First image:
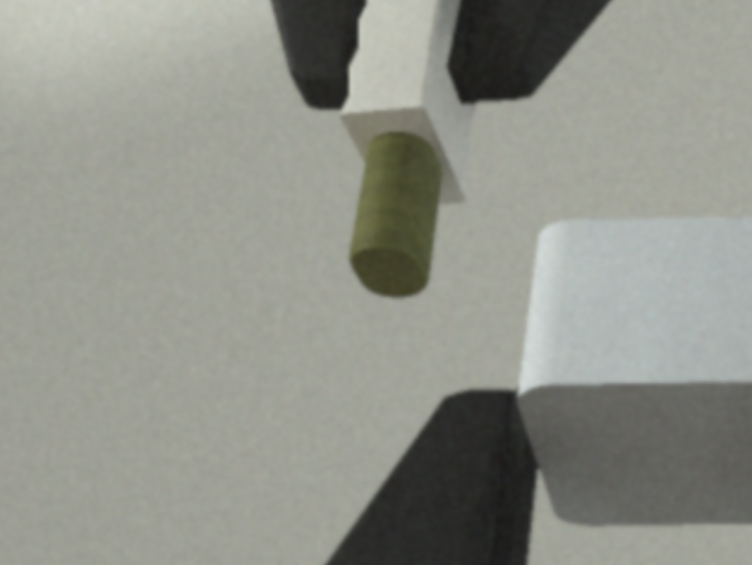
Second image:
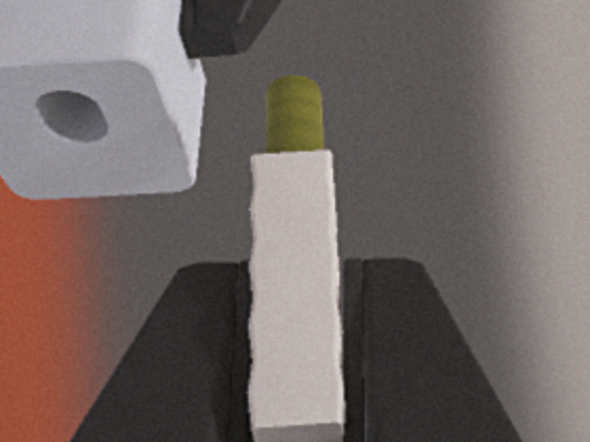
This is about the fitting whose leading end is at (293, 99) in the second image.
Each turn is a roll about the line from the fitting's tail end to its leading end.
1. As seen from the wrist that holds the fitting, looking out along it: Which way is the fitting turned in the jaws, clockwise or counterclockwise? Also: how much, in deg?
0.0°
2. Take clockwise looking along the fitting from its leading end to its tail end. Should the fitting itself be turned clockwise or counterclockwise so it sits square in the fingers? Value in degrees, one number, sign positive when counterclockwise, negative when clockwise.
0.0
